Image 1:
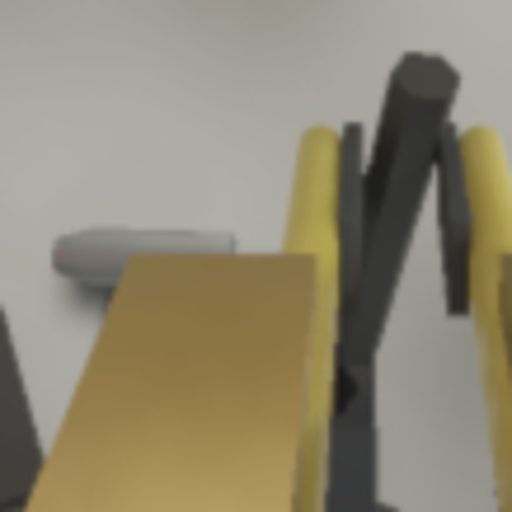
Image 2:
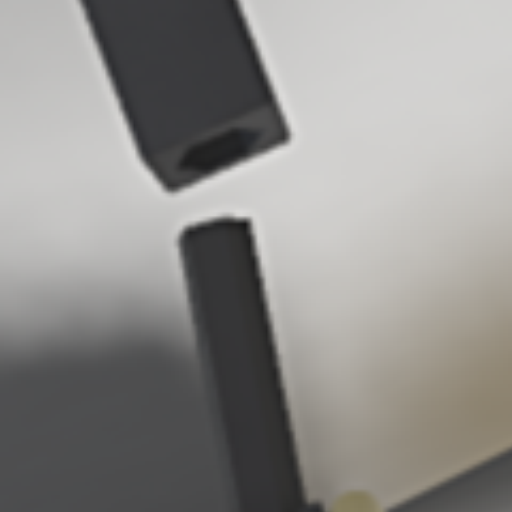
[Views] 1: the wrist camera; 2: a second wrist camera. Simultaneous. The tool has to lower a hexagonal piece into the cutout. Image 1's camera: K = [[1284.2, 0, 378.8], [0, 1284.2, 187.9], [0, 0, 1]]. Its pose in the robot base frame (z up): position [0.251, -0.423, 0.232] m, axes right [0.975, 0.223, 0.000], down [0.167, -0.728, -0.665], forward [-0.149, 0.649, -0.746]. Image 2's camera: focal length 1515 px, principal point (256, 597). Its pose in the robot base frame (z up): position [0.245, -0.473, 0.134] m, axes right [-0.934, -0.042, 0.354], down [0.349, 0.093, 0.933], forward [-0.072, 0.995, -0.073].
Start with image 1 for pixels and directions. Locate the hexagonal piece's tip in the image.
(351, 345)
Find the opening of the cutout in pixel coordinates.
(326, 388)
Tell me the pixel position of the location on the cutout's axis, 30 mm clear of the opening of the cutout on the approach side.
(318, 251)
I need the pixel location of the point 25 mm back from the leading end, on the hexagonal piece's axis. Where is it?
(383, 230)
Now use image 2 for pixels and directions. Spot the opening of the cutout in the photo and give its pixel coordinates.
(219, 151)
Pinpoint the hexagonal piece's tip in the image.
(213, 228)
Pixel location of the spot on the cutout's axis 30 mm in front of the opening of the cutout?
(330, 437)
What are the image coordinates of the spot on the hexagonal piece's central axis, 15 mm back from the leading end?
(242, 376)
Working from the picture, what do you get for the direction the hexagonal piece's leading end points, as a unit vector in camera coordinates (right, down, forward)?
[-0.19, -0.98, 0.05]
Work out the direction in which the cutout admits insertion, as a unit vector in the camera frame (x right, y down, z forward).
[-0.35, -0.93, 0.07]
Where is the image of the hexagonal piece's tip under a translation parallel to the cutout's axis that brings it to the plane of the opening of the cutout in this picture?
(193, 174)
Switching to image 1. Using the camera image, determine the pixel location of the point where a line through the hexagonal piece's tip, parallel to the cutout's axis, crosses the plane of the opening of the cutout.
(351, 370)
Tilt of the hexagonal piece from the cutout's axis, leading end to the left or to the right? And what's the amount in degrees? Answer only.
10 deg left
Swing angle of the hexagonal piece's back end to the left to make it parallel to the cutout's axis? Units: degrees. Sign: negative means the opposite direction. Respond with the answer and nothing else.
10
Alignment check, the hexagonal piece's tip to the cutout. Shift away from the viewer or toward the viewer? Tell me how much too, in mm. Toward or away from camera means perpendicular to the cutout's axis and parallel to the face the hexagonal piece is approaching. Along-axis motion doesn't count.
2.8 mm toward
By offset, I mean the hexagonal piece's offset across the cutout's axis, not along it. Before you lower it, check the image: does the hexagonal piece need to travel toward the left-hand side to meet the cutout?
Yes
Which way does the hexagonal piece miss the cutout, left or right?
right
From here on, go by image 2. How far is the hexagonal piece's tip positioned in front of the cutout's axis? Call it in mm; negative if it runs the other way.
-3.2
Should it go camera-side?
Yes.
